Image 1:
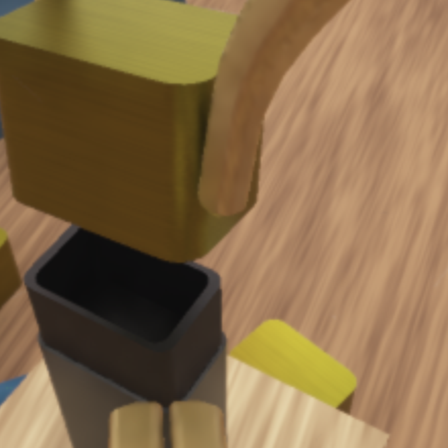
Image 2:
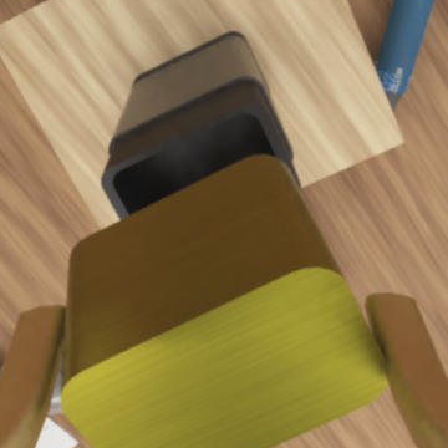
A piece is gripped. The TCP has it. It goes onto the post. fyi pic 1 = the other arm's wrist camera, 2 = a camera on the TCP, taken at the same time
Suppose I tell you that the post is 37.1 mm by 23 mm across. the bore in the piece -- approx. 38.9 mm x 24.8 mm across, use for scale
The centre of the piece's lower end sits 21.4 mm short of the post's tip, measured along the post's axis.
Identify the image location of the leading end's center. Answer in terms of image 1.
(133, 194)
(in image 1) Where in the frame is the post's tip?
(120, 278)
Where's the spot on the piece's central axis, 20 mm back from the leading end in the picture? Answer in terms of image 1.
(130, 96)
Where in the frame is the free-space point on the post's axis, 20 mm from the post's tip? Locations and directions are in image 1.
(109, 210)
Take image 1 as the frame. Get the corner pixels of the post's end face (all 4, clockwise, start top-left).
(83, 212), (227, 276), (166, 358), (16, 281)
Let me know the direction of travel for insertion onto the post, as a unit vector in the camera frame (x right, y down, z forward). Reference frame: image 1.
[0.08, 0.66, 0.74]
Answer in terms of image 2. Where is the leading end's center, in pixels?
(199, 255)
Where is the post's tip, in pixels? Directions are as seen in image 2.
(201, 185)
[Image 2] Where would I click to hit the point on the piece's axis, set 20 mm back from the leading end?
(216, 331)
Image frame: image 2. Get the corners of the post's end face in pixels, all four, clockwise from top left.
(94, 175), (260, 97), (306, 195), (146, 266)
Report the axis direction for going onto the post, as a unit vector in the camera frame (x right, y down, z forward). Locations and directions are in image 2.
[0.00, -0.33, 0.95]
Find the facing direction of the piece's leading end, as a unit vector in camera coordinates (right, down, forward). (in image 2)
[-0.13, -0.46, 0.88]
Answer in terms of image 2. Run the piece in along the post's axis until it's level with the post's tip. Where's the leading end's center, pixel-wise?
(200, 209)
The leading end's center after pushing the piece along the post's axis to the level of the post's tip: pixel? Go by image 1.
(143, 268)
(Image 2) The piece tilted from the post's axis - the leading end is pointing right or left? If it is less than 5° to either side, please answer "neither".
Left
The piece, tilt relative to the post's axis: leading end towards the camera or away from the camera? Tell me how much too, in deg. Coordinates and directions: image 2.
Towards, 8.5°
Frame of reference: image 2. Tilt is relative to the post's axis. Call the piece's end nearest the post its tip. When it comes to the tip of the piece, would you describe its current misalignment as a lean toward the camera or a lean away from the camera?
Toward
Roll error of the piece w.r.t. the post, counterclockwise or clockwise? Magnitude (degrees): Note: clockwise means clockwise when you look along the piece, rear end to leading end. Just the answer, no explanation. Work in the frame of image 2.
Counterclockwise, 0.9°
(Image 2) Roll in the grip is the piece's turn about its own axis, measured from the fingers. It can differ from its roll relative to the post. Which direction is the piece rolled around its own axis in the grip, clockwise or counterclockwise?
Counterclockwise
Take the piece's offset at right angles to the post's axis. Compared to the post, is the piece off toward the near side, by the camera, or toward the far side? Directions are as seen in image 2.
Toward the far side, 5.2 mm.
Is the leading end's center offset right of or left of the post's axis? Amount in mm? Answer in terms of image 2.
Left, 0.2 mm
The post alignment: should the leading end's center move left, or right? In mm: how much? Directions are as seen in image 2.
Right, 0.2 mm
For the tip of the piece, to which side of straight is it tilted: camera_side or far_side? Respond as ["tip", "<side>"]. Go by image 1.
["tip", "camera_side"]
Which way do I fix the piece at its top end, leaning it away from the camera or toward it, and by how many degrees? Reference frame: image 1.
Toward the camera, 10.1°
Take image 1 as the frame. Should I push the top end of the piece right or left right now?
Left
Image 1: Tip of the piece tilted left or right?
Left
